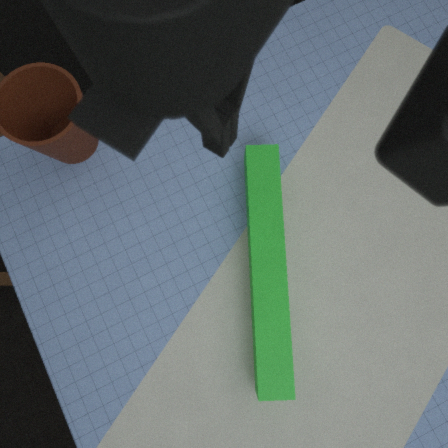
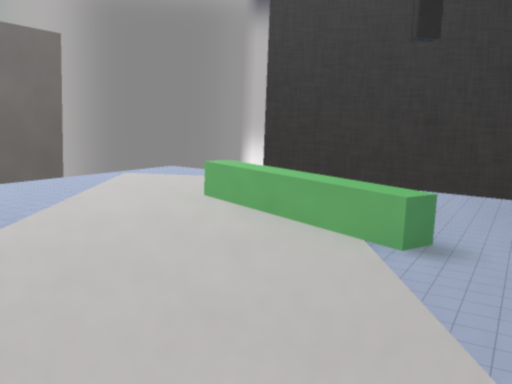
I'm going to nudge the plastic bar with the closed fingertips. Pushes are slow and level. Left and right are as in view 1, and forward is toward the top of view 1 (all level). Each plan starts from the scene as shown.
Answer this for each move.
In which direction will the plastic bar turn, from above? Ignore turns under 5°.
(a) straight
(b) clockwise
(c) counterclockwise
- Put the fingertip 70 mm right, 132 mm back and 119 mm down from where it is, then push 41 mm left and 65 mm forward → b
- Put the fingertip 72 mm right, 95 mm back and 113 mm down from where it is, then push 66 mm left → b
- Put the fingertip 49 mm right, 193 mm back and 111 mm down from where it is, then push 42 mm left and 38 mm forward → b
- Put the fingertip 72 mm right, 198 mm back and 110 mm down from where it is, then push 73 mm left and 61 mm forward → b
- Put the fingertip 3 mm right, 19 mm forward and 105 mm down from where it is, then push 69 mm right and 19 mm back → b
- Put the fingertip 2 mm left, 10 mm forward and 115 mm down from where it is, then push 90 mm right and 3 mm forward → b
